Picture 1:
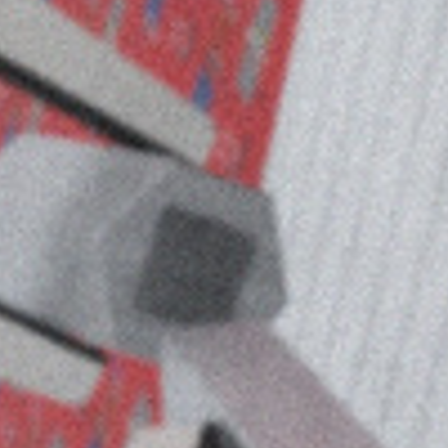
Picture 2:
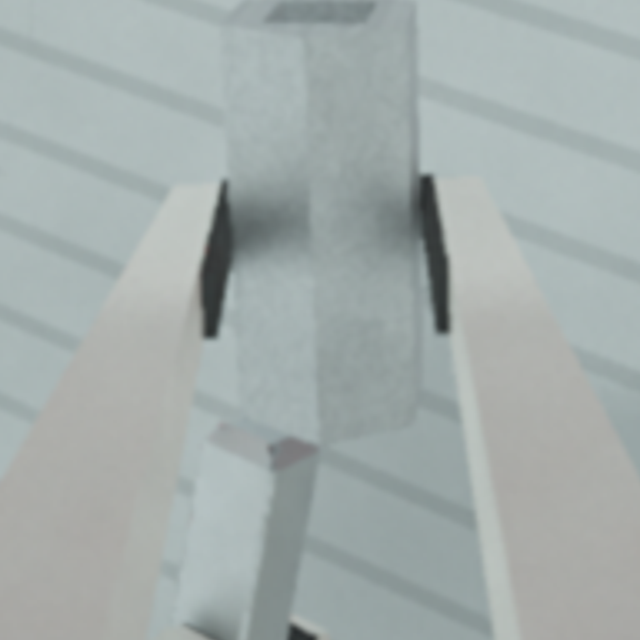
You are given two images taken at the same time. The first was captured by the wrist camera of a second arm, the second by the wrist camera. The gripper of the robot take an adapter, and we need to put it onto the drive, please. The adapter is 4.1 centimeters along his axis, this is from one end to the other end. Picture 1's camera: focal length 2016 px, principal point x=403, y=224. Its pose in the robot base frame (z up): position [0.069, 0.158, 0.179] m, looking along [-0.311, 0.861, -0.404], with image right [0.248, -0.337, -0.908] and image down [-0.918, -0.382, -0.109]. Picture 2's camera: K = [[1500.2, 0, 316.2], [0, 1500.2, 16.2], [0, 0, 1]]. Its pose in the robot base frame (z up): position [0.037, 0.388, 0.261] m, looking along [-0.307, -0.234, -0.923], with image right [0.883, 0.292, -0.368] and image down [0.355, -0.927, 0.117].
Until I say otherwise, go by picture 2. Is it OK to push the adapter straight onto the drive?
No. Tilt the adapter's rear end 11.5° right and 6.9° farther from the camera, pivoting on its leading end. Roll it 25.0° clockwise, as seen from its rear end. Shift the adapter 6.4 mm left and 3.5 mm farther from the camera. Then slide it straight on.

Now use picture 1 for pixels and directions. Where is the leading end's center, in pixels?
x=195, y=271

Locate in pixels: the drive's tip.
x=211, y=370

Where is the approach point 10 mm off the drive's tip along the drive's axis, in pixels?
x=186, y=338

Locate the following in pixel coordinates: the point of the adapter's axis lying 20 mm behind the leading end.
x=111, y=247

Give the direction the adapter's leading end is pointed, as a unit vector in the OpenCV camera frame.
[0.50, 0.10, -0.86]

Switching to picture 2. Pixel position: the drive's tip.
x=266, y=427

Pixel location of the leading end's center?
x=334, y=397

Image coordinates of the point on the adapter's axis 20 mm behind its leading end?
x=327, y=214

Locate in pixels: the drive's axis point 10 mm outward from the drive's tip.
x=282, y=337

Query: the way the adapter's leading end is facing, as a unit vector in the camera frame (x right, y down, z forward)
[0.03, 0.97, 0.23]

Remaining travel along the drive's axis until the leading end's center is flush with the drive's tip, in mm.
6.0 mm

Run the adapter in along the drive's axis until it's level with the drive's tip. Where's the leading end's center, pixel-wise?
x=323, y=452

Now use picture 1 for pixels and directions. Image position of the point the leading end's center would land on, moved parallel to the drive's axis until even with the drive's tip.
x=210, y=289
